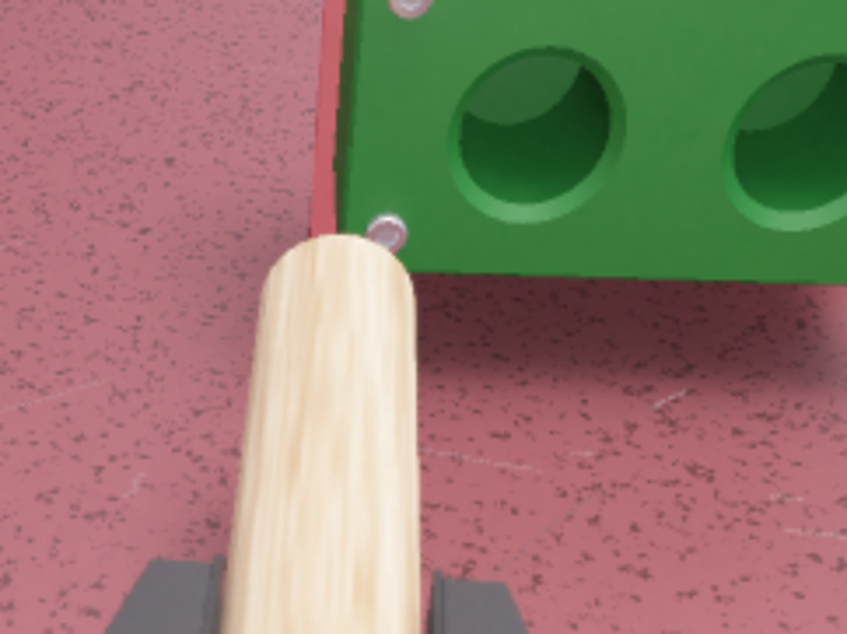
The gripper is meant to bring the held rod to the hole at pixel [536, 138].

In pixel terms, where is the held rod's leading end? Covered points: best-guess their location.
(336, 308)
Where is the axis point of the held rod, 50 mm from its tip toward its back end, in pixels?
(320, 610)
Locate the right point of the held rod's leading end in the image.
(413, 293)
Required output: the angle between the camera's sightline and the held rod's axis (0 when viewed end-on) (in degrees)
29°
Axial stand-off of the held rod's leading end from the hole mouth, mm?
28.9 mm
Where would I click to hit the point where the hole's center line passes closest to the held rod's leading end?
(567, 257)
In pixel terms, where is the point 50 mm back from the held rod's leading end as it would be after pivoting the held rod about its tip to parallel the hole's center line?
(348, 610)
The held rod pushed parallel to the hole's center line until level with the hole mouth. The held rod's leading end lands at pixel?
(332, 186)
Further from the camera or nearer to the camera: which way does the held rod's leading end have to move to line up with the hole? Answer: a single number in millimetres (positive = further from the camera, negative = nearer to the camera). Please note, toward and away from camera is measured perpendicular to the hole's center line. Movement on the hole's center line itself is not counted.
-0.3
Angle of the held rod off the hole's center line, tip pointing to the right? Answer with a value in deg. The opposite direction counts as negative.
3
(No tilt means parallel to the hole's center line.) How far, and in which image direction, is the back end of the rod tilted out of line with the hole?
3° to the left
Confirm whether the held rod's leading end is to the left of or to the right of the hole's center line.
left
